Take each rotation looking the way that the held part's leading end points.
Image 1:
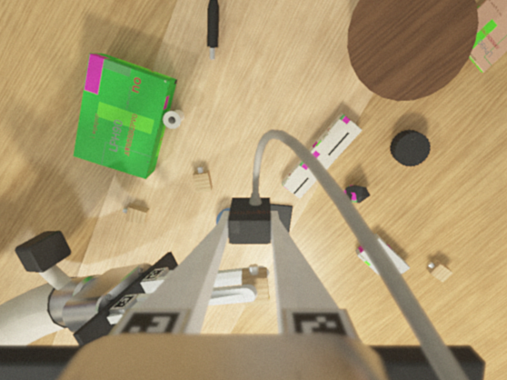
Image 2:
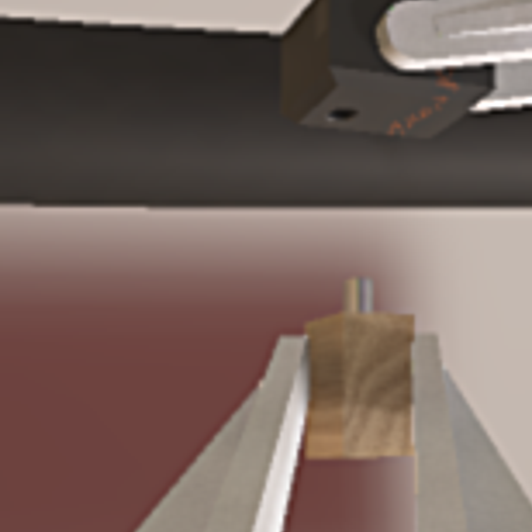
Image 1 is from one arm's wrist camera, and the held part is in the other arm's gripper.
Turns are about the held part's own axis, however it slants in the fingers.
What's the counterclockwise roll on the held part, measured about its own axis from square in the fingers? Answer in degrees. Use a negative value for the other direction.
-23.7
